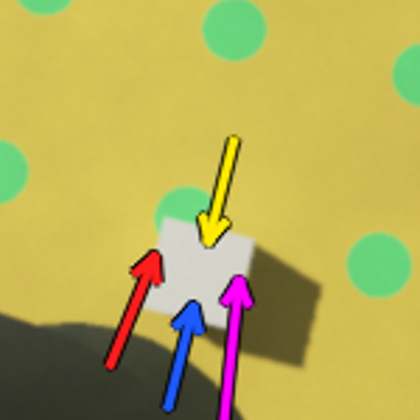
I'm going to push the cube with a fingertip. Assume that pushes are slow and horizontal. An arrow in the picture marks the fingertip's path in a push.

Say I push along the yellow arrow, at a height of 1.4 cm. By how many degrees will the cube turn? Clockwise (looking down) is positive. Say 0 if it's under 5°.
0
